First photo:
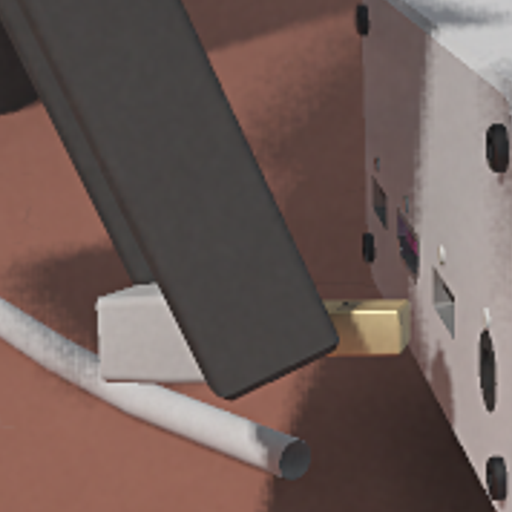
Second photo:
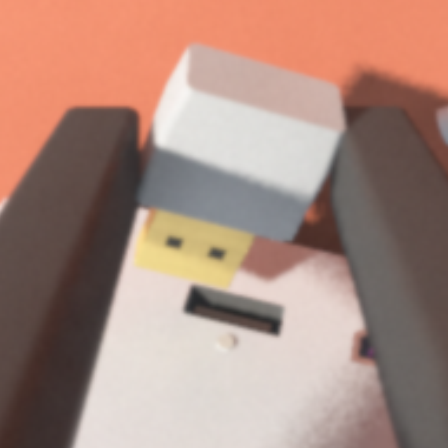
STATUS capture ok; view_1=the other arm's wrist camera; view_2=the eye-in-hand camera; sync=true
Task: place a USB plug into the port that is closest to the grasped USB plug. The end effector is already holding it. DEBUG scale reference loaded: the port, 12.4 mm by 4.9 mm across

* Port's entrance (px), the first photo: (443, 301)
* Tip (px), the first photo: (405, 326)
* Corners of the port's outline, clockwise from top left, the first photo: (432, 264), (454, 296), (454, 340), (433, 306)
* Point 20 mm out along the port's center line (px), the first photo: (255, 313)
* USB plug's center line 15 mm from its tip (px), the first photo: (259, 328)
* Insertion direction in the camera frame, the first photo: [0.97, -0.07, 0.25]
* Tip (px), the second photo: (181, 264)
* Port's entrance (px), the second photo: (234, 309)
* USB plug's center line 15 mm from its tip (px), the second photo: (222, 179)
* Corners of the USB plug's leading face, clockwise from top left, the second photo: (136, 238), (228, 261), (227, 291), (132, 267)
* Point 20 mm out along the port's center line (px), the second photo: (252, 189)
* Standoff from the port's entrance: 0.53 cm
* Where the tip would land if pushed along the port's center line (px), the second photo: (178, 294)
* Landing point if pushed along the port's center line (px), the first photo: (456, 323)

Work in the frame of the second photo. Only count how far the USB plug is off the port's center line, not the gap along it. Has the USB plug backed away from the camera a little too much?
Yes

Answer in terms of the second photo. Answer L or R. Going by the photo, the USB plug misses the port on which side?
L

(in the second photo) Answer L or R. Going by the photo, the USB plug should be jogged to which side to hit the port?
R

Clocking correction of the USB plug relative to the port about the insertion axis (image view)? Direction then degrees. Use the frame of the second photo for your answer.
CW 12 deg

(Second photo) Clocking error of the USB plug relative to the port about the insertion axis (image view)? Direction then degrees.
CCW 12 deg

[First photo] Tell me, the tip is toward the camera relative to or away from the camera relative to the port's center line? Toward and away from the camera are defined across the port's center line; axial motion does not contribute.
Toward

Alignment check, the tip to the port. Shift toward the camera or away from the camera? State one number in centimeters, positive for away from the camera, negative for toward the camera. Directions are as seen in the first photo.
+0.68

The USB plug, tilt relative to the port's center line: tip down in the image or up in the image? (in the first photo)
Down

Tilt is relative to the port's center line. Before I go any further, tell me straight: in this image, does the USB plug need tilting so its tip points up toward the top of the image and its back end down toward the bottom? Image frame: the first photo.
Yes
